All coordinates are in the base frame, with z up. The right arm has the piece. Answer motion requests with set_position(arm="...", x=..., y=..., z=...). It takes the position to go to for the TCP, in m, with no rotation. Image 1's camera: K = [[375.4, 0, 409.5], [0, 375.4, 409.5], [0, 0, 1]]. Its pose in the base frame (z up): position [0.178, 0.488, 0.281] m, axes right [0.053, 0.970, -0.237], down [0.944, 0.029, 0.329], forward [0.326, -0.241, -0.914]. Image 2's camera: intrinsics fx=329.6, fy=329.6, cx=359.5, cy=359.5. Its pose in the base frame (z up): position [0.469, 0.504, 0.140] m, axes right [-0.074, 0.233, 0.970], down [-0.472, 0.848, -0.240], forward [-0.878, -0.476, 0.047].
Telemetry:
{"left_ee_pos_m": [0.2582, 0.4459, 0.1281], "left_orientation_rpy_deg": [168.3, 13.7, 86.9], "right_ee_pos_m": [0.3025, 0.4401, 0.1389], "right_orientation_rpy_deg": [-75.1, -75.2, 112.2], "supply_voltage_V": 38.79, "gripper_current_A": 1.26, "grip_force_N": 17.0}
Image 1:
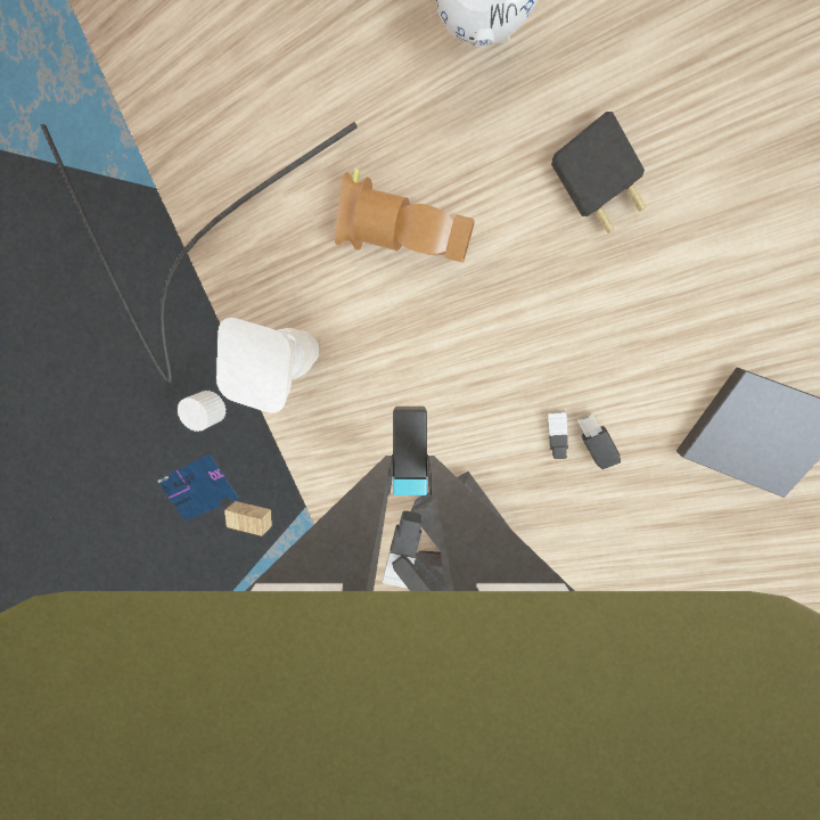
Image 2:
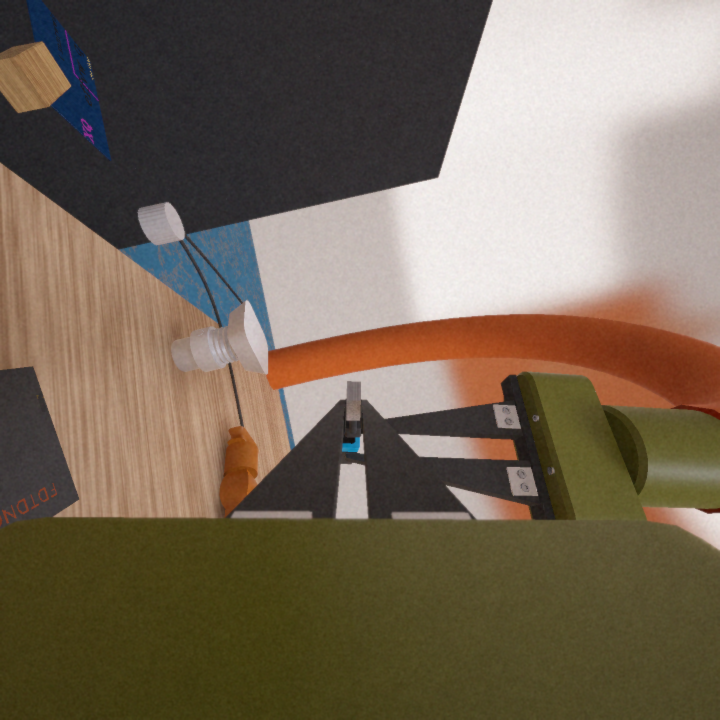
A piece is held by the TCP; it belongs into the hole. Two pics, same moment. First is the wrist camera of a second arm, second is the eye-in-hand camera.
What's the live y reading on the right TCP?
0.4401
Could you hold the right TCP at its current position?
set_position(arm="right", x=0.3025, y=0.4401, z=0.1389)
